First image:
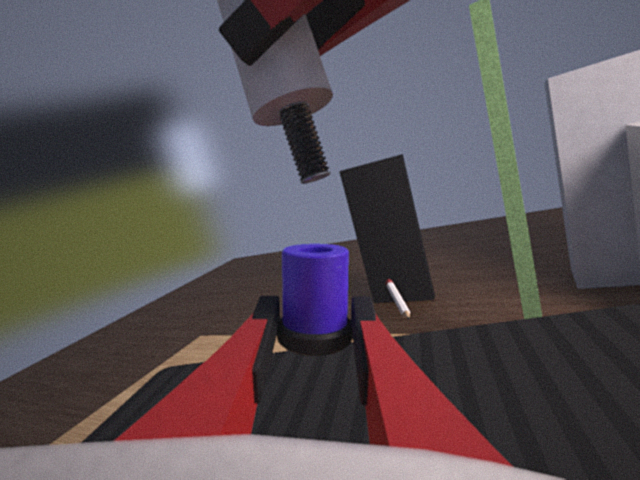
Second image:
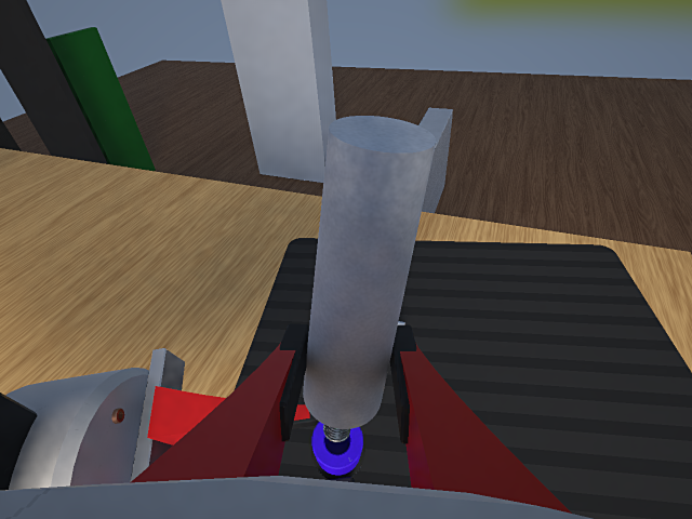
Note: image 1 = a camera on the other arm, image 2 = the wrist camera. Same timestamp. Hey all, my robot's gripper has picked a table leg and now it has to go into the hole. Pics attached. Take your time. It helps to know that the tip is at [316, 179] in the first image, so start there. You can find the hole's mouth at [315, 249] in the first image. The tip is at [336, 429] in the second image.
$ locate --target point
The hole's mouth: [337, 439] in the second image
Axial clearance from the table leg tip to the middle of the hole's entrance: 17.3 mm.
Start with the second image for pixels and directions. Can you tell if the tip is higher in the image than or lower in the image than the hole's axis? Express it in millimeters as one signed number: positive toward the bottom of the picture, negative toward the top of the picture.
0
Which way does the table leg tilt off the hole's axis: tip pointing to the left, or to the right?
left
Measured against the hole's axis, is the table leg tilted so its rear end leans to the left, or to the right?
right
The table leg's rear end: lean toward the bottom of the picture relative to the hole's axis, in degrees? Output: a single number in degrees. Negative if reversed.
-19
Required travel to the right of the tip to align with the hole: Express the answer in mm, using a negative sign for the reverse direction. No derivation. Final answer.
0
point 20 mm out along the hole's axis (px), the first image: [315, 167]
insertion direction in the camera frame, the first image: [-0.01, 0.99, 0.17]
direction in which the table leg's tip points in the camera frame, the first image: [0.31, 0.95, 0.03]
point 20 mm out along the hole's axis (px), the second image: [336, 427]
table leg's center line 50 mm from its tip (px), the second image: [356, 299]
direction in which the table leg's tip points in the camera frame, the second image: [-0.10, 0.80, 0.59]
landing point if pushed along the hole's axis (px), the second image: [337, 440]
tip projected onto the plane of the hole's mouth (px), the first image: [315, 249]
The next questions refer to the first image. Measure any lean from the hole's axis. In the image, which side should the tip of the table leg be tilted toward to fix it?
Left
